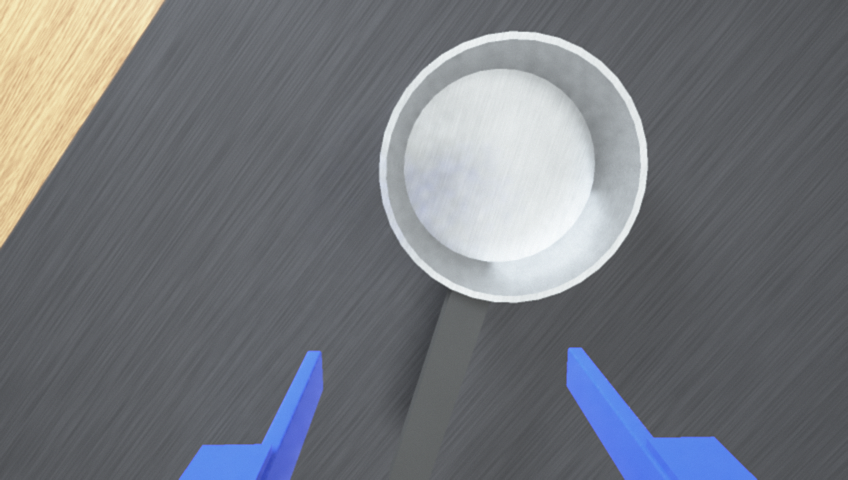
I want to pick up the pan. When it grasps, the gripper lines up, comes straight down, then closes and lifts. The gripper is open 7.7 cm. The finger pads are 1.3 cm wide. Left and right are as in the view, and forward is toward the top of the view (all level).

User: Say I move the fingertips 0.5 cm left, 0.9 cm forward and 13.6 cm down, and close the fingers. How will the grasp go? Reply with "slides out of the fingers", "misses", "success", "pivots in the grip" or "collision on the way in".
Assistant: pivots in the grip
